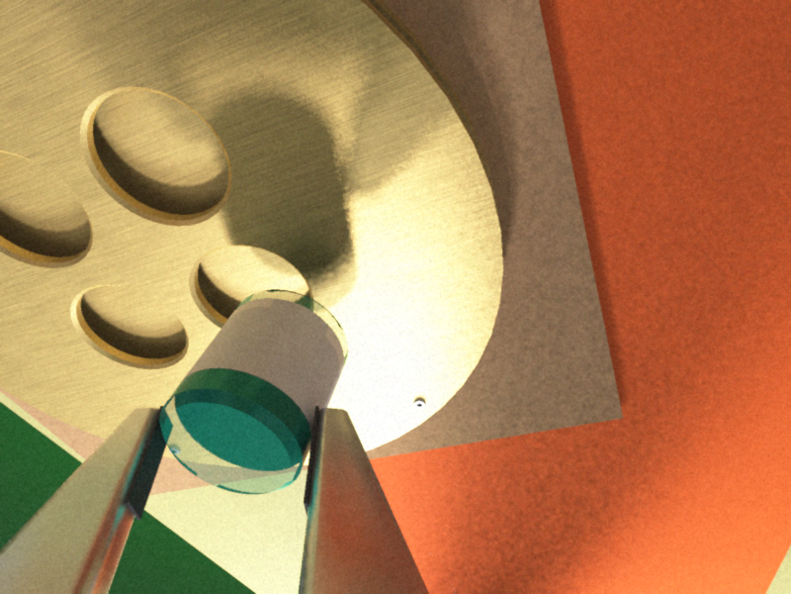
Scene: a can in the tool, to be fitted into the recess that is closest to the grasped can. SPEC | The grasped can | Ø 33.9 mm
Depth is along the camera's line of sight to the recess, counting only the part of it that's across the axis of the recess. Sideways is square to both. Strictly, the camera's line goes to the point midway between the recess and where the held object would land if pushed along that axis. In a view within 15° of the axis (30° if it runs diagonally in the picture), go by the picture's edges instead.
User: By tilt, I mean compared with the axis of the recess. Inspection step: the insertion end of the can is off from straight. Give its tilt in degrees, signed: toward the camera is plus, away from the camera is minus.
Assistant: -2°
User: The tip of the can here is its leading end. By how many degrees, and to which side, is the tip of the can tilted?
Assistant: 9° to the right
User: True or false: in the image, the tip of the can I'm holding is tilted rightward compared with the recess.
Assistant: True
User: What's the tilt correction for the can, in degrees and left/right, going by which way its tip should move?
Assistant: 9° left
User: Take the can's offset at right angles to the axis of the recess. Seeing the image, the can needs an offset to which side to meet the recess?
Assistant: The left
